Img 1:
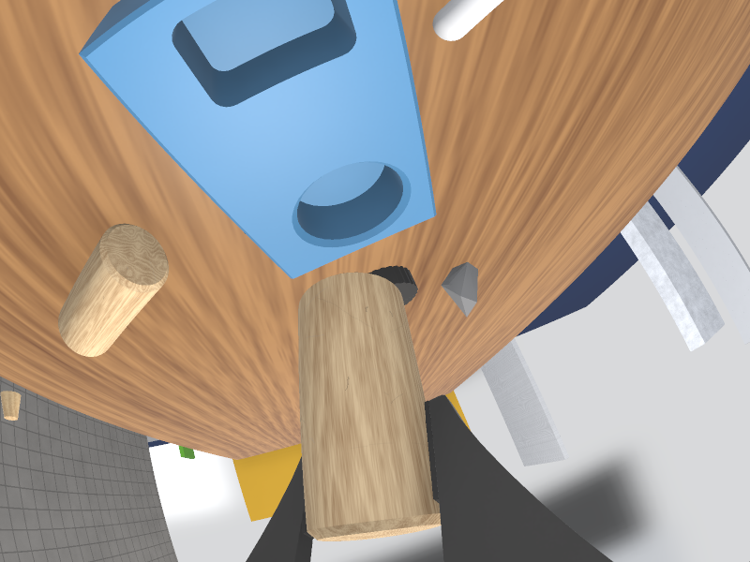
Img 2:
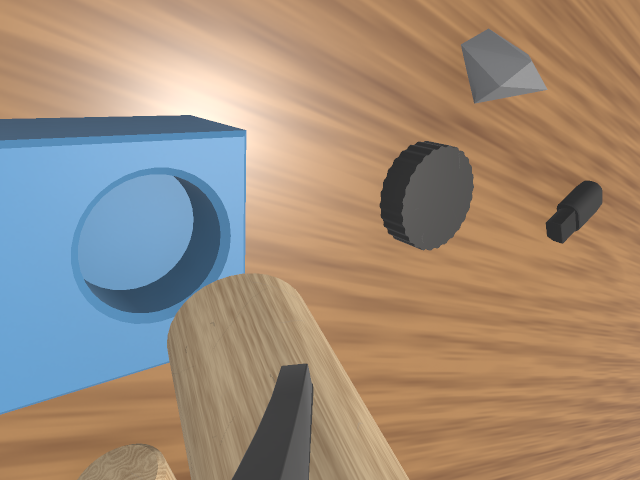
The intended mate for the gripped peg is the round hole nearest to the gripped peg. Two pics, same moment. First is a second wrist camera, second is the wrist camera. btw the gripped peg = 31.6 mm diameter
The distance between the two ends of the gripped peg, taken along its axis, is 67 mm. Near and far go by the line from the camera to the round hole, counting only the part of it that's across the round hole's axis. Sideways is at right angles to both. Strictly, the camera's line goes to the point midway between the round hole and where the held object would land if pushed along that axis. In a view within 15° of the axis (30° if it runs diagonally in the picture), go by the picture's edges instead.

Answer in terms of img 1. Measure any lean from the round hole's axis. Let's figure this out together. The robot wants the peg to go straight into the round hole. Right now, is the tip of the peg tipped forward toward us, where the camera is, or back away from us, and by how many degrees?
Back away from us, 16 degrees.
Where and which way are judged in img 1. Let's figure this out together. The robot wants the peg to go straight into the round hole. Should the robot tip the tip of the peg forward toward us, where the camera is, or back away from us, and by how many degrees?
Forward toward us, 16 degrees.
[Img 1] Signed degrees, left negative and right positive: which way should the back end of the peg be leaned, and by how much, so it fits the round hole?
+10°
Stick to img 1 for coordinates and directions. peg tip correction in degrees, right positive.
-10
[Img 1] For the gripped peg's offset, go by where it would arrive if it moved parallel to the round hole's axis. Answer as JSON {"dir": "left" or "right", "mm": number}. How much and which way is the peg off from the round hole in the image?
{"dir": "left", "mm": 11.5}
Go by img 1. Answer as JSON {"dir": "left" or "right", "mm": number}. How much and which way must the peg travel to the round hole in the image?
{"dir": "right", "mm": 11.5}
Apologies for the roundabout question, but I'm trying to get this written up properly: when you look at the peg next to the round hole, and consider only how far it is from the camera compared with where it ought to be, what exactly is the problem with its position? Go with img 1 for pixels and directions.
It's too far from the camera
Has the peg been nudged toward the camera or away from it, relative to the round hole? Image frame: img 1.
Away from it
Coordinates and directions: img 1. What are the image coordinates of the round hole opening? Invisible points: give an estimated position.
[353, 208]
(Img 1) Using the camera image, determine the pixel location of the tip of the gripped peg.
[350, 303]
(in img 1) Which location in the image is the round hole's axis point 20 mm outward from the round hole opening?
[374, 258]
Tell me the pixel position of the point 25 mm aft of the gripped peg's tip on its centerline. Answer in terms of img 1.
[358, 376]
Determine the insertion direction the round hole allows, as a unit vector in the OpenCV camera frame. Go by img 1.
[-0.34, -0.83, 0.44]
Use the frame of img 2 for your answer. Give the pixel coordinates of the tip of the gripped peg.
[238, 329]
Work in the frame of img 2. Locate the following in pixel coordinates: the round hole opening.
[158, 248]
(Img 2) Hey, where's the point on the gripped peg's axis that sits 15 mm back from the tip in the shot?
[255, 373]
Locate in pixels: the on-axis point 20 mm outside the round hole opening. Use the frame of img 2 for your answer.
[193, 275]
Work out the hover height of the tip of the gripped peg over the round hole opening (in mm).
26.9
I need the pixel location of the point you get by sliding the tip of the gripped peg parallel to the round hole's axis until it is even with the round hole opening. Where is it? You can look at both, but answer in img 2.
[187, 287]
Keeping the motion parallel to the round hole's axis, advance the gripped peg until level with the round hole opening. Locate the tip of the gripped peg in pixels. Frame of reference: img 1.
[326, 235]
